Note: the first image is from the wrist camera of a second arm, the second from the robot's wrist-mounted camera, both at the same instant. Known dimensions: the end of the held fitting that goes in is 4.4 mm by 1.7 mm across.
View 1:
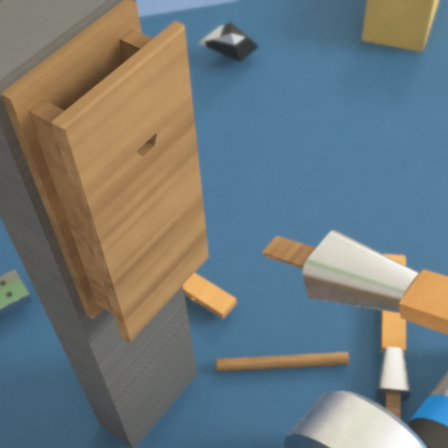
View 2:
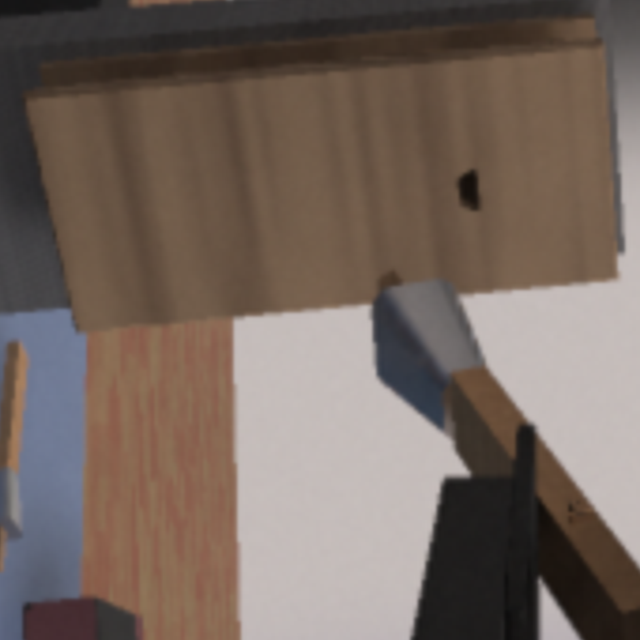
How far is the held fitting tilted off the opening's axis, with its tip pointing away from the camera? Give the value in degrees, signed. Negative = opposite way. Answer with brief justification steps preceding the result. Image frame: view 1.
If it were straight, the held fitting would be seen about 70° from end-on
It's seen about 58° from end-on
Its back end leans 70 - 58 = 12° nearer to the camera, so its tip points further from the camera
Final answer: +12
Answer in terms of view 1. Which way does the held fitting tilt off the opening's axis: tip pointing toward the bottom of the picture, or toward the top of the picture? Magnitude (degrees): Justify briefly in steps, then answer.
Tip at x=270, y=247
20 mm back along its center line: x=380, y=283
If it were straight, that would be at x=378, y=308
The difference has a component of 23.4 px toward the top of the picture
At about 6.75 px/mm, that's 23.4 / 6.75 = 3.5 mm
Its back end leans asin(3.5 / 20) = 10° that way, so its tip points toward the bottom of the picture
Final answer: down, 10 deg
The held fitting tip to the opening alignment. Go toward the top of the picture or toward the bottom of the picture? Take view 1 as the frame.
up
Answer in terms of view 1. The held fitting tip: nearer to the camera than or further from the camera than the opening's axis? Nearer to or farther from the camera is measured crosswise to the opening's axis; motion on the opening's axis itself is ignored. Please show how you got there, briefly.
View 1: tip at x=270, y=247, opening at x=147, y=146
View 2: tip at x=386, y=291, opening at x=468, y=191
Let g be the gap along the axis, d the offset away from view 1's camera, and s the offset downward in view 1
s ≈ 4.6 mm
In view 1 it looks 24.5 mm out along the axis: 0.85 g + 0.53 d - 0.01 s = 24.5
In view 2 it looks -8.5 mm across the axis (right is positive): -0.83 d - 0.55 s = -8.5
Solving: g = 24.4 mm, d = 7.2 mm
Final answer: further
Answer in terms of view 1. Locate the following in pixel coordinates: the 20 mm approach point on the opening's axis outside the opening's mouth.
x=246, y=200
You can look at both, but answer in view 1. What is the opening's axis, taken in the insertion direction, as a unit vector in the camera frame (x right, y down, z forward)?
[-0.81, -0.48, 0.34]
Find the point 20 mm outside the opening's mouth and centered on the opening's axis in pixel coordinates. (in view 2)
x=475, y=264
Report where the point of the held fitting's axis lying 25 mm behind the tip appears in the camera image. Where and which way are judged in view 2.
x=469, y=407
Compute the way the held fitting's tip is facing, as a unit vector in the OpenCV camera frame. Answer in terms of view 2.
[-0.37, -0.44, 0.82]
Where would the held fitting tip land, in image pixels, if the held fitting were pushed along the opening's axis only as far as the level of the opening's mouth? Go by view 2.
x=389, y=198
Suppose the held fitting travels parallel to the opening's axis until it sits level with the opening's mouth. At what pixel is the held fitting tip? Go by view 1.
x=154, y=181
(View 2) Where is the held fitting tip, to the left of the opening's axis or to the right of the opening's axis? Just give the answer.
left
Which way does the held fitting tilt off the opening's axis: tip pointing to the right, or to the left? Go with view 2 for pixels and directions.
left
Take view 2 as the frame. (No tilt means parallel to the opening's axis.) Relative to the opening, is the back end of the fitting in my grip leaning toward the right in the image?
Yes
